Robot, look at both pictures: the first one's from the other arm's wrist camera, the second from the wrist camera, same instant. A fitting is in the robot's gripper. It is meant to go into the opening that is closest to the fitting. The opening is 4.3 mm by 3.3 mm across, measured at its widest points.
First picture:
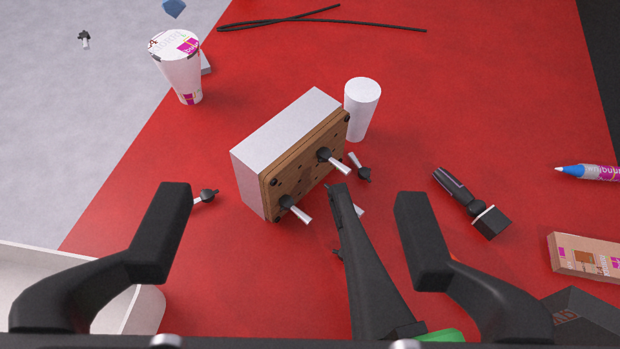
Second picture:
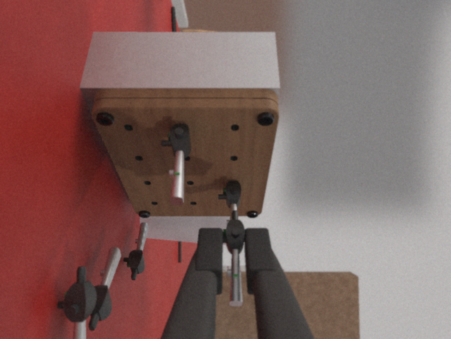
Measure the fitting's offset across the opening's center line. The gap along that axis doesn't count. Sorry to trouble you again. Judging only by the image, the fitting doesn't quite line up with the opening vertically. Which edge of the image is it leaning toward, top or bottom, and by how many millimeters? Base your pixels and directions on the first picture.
Top, 1 mm
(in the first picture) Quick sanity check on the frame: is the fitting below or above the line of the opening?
Above
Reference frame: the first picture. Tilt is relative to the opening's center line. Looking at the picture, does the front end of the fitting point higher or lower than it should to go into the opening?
higher
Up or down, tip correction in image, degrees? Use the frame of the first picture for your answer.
Down 2°
